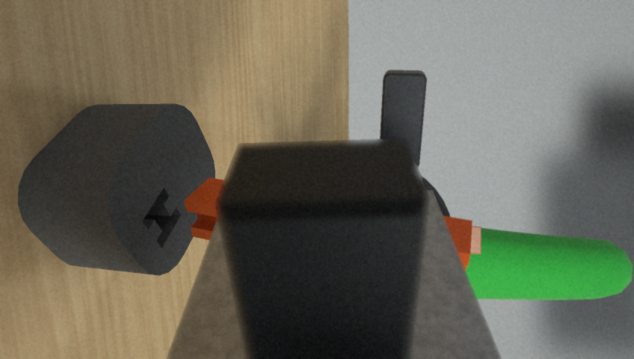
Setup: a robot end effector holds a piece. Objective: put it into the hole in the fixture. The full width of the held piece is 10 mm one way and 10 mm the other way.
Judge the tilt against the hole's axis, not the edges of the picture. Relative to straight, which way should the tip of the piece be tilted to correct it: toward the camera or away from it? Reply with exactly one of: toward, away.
toward
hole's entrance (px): (162, 217)
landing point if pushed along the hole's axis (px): (166, 204)
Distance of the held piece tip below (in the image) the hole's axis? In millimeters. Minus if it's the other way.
-3.2
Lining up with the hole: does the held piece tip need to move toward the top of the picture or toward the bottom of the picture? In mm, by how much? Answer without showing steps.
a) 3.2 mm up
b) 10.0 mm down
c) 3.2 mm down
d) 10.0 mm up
c
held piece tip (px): (201, 206)
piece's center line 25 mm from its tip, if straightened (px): (303, 213)
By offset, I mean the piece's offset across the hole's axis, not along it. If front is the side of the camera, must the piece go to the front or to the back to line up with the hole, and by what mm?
To the front, 0.7 mm.
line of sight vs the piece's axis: 57.6°
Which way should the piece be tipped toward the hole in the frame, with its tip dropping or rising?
dropping
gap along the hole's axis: 9.4 mm
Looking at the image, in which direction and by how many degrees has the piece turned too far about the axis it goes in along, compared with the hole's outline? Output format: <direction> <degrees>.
clockwise 14.6
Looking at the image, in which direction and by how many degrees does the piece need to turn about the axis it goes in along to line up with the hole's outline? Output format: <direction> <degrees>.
counterclockwise 14.6
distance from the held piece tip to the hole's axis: 3.3 mm
